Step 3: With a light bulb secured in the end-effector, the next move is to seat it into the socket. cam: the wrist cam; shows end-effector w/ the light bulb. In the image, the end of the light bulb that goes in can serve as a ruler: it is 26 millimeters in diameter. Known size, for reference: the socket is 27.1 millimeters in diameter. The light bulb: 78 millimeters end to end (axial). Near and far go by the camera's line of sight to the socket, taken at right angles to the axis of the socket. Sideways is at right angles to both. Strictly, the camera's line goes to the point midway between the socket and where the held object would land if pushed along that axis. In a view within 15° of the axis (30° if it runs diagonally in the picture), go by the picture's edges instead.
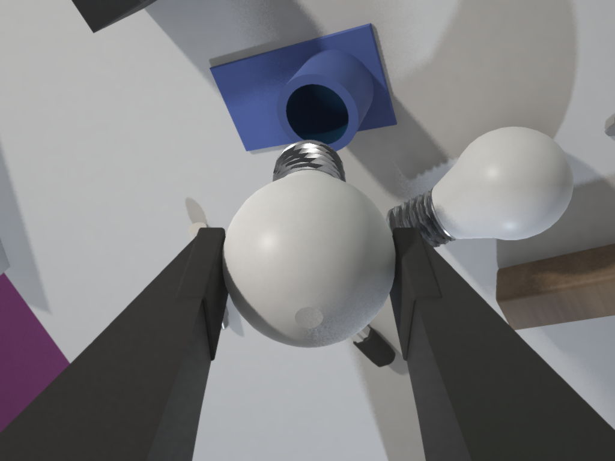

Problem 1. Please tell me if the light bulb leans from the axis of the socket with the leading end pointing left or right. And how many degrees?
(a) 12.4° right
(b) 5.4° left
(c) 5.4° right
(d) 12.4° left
d
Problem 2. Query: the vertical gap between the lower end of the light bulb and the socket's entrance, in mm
34
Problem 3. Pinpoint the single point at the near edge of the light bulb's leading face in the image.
(324, 144)
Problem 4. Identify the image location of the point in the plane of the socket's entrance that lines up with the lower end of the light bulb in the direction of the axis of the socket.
(334, 128)
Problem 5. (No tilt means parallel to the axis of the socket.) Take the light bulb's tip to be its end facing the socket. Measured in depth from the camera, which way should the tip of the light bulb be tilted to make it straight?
Toward the camera
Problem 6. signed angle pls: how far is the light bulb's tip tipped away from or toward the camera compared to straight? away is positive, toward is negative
+15.0°
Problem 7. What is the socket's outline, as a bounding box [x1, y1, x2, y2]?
[286, 84, 348, 145]
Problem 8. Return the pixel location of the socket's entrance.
(316, 115)
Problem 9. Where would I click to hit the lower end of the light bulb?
(308, 171)
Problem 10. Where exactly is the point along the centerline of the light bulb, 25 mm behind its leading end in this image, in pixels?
(308, 205)
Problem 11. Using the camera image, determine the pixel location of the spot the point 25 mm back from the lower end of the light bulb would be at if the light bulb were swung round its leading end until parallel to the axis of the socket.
(285, 210)
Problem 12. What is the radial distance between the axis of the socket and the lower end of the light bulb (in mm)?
9
